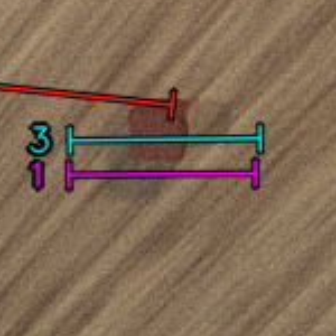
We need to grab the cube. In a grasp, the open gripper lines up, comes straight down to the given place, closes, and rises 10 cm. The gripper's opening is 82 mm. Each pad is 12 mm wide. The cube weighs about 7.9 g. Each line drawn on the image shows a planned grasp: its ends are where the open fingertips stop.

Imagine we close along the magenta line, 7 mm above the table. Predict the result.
The fingers miss it, and close on air.
